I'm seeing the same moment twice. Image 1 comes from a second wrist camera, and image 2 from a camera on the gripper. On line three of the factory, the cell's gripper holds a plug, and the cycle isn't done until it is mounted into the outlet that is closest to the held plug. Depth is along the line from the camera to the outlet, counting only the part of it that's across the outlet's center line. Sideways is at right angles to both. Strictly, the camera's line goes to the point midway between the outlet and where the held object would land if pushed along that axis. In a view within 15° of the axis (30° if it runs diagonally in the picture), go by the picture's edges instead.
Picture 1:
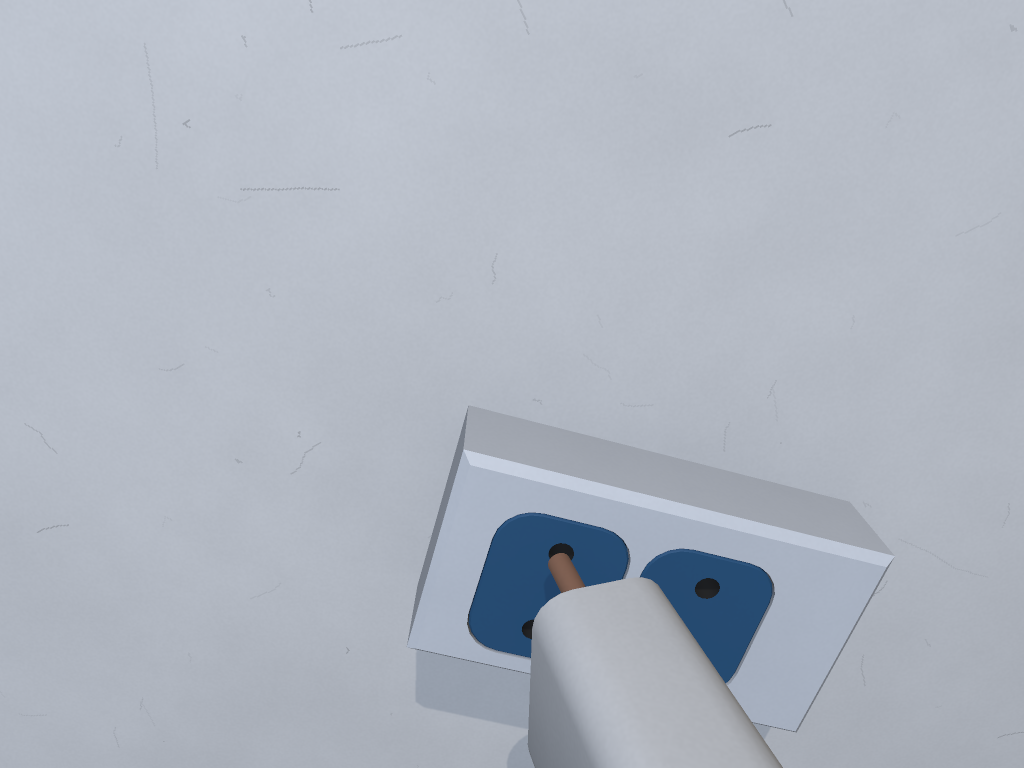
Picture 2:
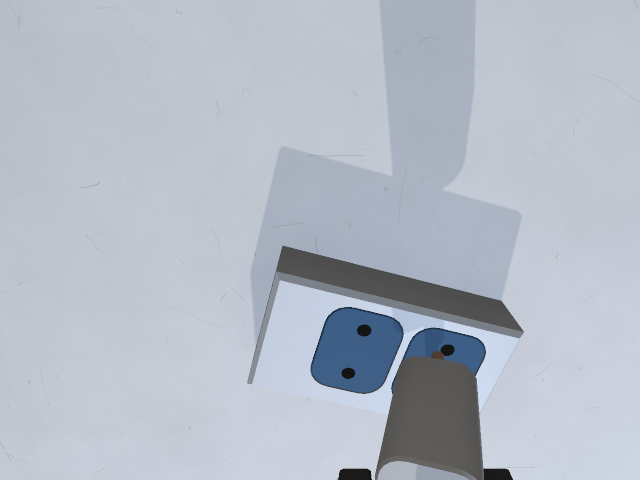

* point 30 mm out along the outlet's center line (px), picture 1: [557, 709]
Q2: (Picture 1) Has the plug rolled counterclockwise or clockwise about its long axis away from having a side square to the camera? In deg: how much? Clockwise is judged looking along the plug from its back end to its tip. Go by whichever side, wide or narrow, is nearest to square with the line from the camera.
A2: 22° clockwise
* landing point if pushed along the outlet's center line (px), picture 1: [554, 588]
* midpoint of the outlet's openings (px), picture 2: [437, 371]
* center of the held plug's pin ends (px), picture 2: [435, 379]
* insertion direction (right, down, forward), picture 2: [0.00, -0.37, 0.93]
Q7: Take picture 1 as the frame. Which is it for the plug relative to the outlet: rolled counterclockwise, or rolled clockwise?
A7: counterclockwise
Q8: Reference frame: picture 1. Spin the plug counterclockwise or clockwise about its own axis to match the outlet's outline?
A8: clockwise
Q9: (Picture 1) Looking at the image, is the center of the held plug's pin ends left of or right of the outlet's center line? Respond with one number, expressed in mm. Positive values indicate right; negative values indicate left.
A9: 1.5
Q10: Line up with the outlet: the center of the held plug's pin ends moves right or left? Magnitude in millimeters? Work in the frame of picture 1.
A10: 1.5 mm left
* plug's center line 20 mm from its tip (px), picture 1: [595, 677]
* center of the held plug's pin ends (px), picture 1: [555, 598]
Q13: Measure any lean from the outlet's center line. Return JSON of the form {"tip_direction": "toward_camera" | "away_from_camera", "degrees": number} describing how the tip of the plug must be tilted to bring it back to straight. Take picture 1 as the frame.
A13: {"tip_direction": "away_from_camera", "degrees": 7}
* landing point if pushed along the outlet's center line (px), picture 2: [433, 373]
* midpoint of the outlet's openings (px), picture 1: [547, 592]
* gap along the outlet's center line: 3.1 mm
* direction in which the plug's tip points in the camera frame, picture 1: [-0.28, -0.43, 0.86]
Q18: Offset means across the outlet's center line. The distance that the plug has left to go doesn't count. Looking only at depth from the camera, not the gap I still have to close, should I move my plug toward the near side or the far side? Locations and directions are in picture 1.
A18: Toward the far side.
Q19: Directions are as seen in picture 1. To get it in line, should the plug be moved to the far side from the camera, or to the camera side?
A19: To the far side from the camera, 0.8 mm.
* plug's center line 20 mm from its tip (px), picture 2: [432, 418]
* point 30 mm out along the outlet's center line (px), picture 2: [462, 440]
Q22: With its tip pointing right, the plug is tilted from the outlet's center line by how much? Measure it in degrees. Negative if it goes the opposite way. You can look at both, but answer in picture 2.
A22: 13
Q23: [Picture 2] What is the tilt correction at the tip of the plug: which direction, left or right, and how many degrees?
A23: Left, 13°
